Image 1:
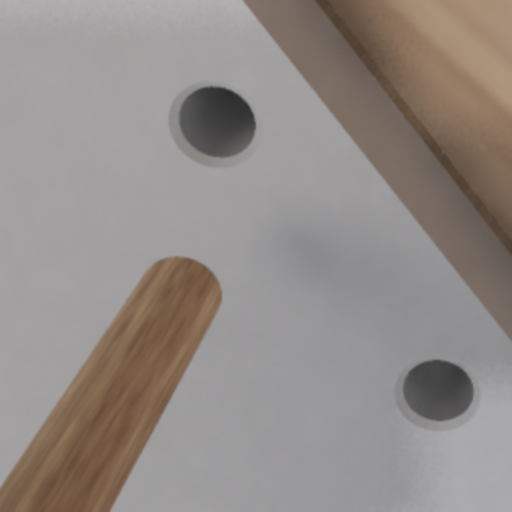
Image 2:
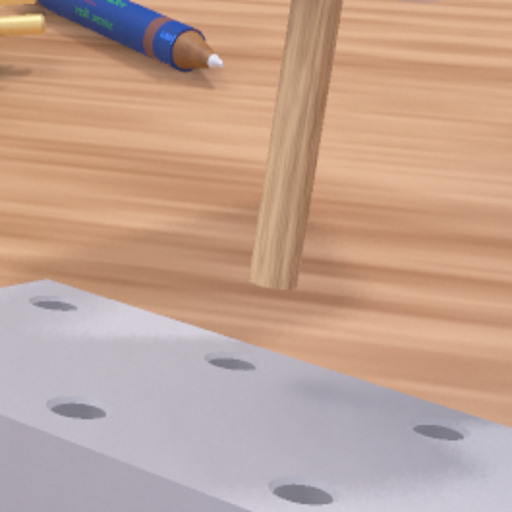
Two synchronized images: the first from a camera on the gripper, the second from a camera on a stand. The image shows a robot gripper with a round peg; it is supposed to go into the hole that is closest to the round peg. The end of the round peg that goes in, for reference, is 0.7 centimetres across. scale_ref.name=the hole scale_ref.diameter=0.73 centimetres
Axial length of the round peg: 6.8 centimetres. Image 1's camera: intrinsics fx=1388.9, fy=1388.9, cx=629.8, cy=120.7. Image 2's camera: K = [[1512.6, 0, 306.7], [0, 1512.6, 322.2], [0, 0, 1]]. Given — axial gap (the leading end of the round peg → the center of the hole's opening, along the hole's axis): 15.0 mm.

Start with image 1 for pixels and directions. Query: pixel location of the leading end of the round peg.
(181,292)

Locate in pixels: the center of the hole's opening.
(215,125)

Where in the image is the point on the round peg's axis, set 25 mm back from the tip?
(78,463)

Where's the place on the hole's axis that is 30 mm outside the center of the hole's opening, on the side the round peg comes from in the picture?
(100,273)

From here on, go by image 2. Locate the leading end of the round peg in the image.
(273,282)

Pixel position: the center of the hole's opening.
(233,361)

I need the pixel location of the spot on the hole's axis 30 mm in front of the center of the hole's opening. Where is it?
(259,165)

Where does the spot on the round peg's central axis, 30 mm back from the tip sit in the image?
(305,73)

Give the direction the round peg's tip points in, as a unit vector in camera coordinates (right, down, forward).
[-0.16, 0.96, 0.25]

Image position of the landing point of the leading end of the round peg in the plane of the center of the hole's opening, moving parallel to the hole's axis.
(259,382)

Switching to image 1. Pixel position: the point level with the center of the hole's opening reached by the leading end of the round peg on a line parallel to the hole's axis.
(229,218)

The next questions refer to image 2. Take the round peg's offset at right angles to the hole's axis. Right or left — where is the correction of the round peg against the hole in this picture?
Left

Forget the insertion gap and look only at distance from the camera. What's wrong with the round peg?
Too close to the camera.

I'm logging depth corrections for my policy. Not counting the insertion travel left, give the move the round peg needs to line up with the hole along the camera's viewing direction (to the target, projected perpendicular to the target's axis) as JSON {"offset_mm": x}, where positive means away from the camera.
{"offset_mm": 8.7}

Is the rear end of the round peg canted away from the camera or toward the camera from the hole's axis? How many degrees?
away, 1°

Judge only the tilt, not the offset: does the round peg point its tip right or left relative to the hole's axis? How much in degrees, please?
left, 1°

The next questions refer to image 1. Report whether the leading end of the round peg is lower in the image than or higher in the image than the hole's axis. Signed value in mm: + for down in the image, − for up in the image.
9.7
